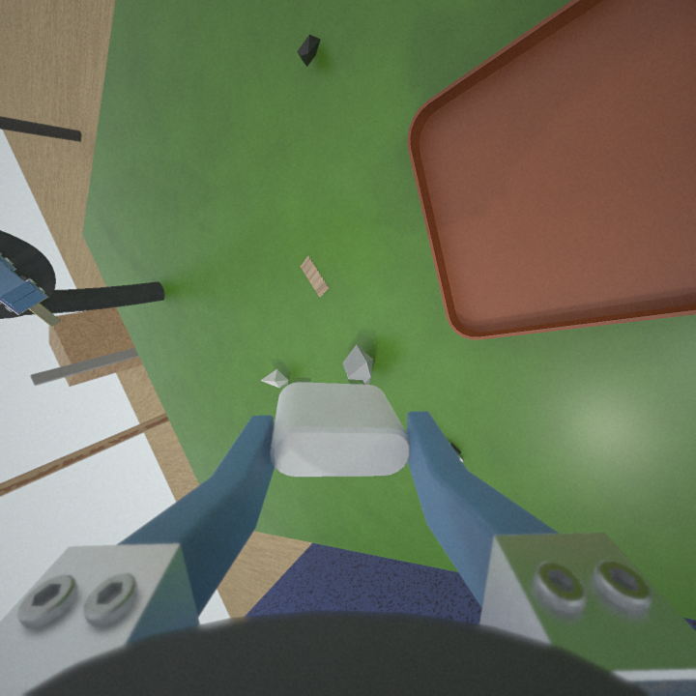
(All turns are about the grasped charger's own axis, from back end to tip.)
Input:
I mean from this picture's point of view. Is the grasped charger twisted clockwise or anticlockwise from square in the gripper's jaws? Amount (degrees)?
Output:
clockwise, 7 degrees
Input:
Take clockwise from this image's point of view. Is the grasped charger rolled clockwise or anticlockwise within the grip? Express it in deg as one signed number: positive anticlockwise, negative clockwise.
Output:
-7
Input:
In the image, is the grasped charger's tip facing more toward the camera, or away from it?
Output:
away
